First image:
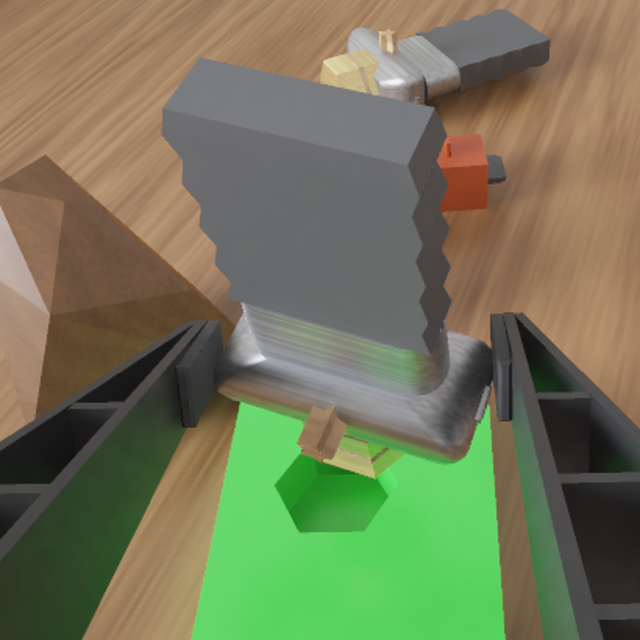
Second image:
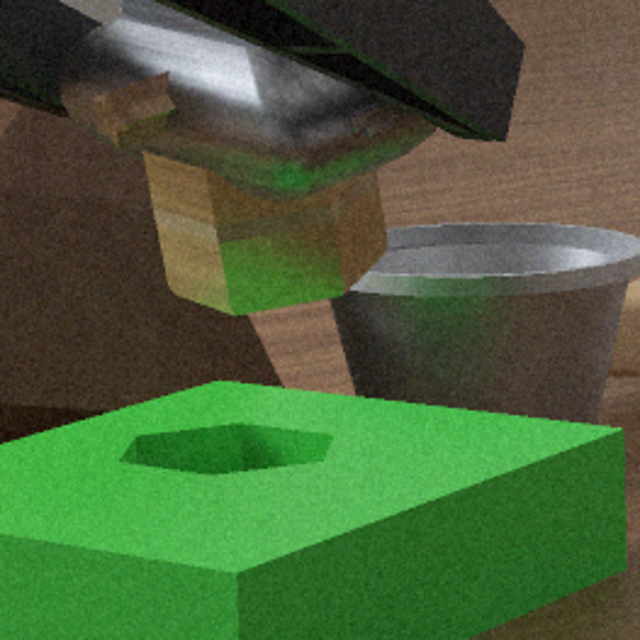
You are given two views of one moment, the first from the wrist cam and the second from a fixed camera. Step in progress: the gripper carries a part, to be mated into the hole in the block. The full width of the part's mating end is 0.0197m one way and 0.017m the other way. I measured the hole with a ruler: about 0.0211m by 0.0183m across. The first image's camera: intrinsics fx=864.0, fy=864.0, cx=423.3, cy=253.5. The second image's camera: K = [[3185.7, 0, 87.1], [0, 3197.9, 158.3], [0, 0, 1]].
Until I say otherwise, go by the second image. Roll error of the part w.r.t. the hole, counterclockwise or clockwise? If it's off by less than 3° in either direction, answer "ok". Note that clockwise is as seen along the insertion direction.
Clockwise
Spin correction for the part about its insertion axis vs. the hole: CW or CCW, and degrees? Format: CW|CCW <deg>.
CCW 19.5
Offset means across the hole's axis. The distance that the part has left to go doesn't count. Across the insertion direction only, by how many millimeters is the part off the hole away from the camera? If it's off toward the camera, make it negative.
-3.7 mm
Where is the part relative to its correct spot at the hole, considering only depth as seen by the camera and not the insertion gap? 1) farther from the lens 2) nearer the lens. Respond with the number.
2
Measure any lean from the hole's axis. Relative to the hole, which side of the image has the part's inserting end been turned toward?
Right
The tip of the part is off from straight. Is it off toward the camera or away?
away
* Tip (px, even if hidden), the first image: [366, 422]
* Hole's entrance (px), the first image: [336, 483]
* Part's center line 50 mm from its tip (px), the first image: [323, 225]
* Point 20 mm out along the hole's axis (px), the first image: [322, 408]
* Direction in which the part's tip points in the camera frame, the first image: [0.04, 0.59, 0.81]
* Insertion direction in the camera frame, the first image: [0.04, 0.76, 0.65]
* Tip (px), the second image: [280, 274]
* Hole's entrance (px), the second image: [227, 448]
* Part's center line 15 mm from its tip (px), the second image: [250, 113]
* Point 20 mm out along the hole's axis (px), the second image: [219, 227]
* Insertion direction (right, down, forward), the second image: [0.04, 0.99, 0.13]
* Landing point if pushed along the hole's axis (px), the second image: [286, 455]
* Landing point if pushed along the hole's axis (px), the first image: [373, 482]
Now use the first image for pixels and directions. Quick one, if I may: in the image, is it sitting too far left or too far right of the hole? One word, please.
right
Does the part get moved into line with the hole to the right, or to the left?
left
